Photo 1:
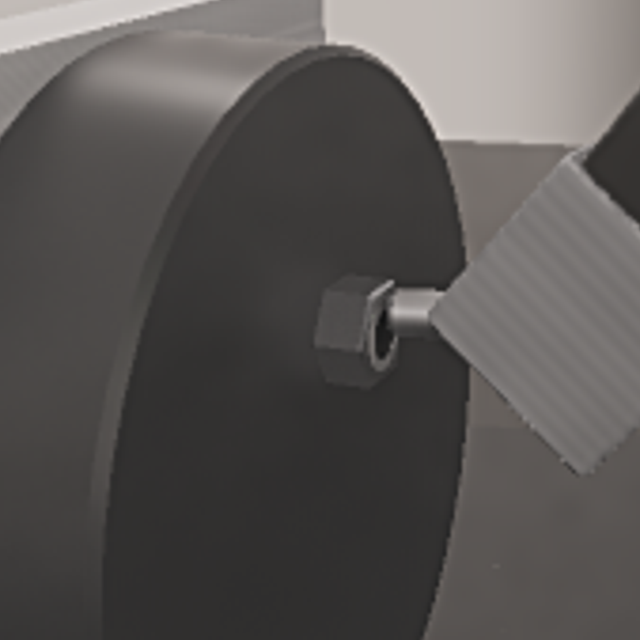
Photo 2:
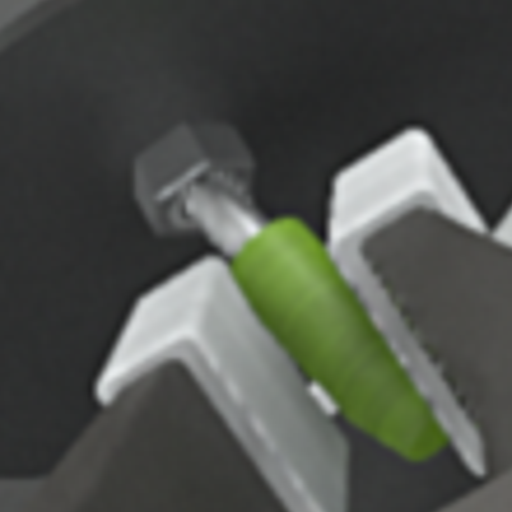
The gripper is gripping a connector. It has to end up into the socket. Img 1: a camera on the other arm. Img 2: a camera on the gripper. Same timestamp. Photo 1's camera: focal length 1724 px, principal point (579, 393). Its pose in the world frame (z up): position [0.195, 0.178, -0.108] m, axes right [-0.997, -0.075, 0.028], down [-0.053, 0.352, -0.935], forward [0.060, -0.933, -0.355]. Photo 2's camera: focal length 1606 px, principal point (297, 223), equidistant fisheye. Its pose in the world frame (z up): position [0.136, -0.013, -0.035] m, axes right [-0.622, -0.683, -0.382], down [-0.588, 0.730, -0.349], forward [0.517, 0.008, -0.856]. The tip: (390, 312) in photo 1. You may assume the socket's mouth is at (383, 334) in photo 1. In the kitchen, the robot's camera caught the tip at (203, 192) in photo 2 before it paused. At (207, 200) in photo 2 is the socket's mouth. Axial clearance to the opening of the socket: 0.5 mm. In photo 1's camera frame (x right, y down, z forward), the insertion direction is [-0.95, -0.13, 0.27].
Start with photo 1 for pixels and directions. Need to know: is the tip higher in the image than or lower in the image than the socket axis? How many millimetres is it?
higher, 2.6 mm

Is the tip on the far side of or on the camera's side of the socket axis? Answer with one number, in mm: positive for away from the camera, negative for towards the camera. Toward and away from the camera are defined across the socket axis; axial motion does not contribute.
-0.3

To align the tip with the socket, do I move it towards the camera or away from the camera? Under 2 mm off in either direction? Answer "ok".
ok

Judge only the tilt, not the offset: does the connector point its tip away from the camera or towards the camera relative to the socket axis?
towards

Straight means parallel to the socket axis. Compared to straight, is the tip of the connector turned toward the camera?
Yes
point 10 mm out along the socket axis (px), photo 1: (465, 345)
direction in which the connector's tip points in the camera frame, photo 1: [-0.99, -0.06, 0.09]
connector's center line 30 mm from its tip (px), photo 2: (387, 384)
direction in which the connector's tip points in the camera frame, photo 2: [-0.60, -0.61, 0.52]
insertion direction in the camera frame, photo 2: [-0.45, -0.74, 0.50]
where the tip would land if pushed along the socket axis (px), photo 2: (201, 188)
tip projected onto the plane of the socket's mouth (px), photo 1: (385, 311)

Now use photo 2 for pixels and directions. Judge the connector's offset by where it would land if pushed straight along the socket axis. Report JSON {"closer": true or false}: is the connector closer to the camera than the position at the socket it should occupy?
{"closer": true}

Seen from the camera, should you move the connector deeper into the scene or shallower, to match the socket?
Deeper

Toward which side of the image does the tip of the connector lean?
Left

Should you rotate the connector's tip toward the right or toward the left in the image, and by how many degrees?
Toward the right, 11°

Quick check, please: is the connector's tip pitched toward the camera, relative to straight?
No

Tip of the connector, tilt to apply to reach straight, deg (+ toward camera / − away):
3°
